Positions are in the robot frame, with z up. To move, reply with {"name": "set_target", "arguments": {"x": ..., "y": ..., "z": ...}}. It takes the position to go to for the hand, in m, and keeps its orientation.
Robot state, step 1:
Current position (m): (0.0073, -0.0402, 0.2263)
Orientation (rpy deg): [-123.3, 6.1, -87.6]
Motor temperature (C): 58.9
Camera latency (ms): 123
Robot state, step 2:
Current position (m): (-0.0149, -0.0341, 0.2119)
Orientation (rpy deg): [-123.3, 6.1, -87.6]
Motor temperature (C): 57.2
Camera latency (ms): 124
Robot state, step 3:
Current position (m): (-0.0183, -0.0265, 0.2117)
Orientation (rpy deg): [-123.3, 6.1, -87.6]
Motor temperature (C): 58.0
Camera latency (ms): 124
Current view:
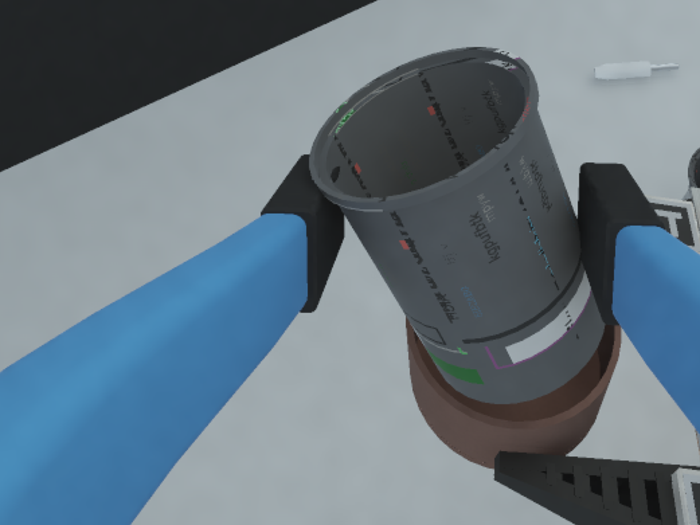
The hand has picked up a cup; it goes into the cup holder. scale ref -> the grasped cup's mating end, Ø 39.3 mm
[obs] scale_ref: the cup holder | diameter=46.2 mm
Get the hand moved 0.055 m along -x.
{"name": "set_target", "arguments": {"x": -0.0733, "y": -0.0265, "z": 0.2117}}

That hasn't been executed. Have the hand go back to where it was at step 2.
{"name": "set_target", "arguments": {"x": -0.0149, "y": -0.0341, "z": 0.2119}}
